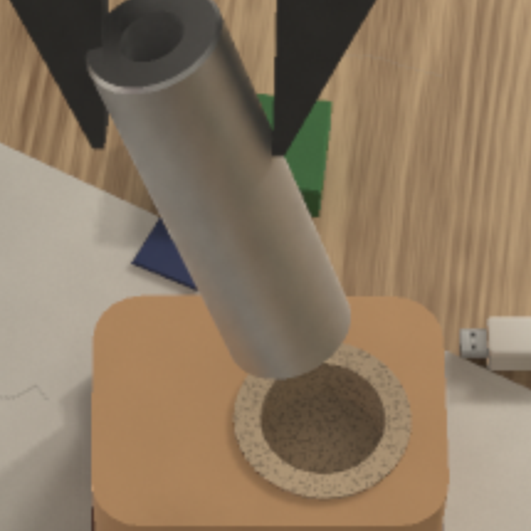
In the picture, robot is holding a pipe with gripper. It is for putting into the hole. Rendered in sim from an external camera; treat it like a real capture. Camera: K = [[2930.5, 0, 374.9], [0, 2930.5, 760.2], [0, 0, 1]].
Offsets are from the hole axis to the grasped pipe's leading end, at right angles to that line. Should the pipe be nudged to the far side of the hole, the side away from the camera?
No
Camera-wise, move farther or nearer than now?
Nearer
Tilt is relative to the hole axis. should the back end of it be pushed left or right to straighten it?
right
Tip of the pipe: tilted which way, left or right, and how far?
19.2° to the right
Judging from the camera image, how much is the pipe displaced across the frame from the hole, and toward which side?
9 mm toward the left
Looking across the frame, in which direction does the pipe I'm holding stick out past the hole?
To the left.
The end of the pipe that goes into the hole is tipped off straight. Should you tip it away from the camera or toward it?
away
